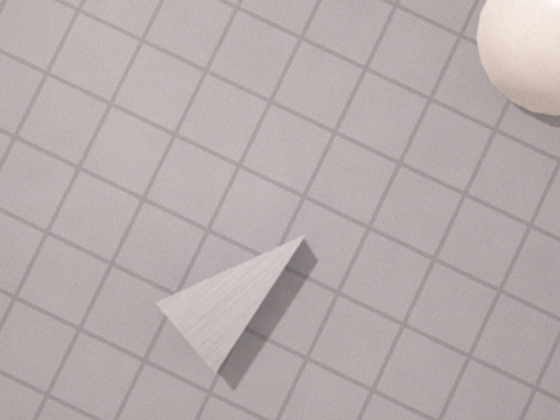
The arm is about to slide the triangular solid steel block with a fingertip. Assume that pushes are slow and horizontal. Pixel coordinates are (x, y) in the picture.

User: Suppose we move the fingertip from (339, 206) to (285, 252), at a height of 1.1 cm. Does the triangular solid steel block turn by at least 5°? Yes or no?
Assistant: No
